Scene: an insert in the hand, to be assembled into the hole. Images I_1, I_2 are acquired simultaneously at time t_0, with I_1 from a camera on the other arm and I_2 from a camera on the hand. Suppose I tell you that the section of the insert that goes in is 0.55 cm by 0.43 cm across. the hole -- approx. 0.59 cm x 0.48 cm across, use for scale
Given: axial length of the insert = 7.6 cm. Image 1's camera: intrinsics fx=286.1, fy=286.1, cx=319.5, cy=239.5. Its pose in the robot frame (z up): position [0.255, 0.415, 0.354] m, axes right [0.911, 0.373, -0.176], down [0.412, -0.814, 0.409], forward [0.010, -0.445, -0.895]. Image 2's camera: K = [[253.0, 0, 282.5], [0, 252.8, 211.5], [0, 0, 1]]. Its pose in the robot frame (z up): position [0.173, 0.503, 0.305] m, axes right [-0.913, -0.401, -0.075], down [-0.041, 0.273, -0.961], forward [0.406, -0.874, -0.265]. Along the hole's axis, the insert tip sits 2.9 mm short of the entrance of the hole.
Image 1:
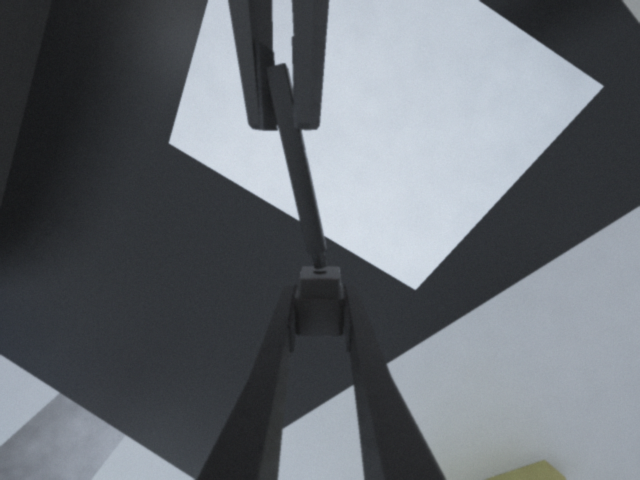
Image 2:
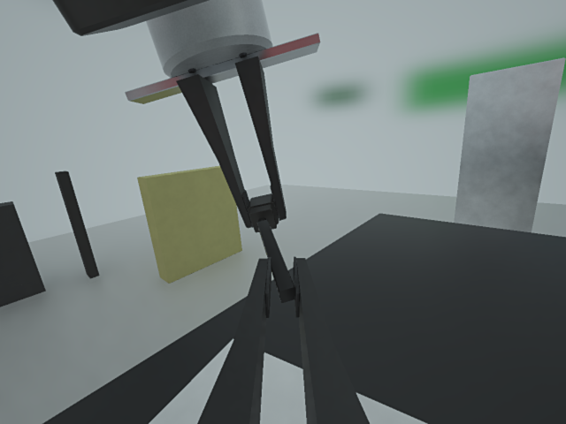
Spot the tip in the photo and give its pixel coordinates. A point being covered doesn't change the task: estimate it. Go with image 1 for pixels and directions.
[320, 267]
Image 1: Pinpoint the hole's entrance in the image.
[319, 272]
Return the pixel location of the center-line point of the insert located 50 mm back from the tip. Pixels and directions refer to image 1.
[293, 143]
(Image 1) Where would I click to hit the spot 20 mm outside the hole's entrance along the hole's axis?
[319, 225]
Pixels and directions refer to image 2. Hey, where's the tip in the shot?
[261, 220]
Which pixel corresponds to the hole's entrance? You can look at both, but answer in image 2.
[263, 221]
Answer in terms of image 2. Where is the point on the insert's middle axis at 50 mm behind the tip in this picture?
[276, 261]
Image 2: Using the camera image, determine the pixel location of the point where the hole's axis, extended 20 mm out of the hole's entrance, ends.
[262, 236]
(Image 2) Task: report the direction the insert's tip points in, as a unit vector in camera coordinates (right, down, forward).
[-0.23, -0.41, 0.88]
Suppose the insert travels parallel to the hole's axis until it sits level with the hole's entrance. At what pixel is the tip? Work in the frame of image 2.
[261, 218]
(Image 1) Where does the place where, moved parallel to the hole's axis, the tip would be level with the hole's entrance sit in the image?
[320, 273]
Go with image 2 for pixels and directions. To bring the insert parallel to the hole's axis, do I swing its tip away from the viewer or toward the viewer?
Toward
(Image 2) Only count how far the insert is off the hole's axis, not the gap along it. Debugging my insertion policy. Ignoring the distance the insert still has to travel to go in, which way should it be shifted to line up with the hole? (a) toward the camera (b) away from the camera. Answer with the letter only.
b
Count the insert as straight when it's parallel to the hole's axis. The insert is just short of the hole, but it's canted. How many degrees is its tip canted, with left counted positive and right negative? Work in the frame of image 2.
+11.2°
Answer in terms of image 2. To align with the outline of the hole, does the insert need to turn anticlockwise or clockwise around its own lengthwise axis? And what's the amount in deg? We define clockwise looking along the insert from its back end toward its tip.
Unclear from this view: somewhere between 25.0 deg clockwise and 12.0 deg anticlockwise. I'd look again from closer, or from another side.
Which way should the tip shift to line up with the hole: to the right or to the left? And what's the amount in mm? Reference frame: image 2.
Right, 1.1 mm
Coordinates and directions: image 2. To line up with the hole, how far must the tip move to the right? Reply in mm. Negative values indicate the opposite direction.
1.1
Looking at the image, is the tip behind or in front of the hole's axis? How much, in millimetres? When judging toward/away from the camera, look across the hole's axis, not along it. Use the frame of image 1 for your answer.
In front, 2.2 mm
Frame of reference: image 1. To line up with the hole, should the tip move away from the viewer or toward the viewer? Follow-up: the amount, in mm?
Away, 2.2 mm
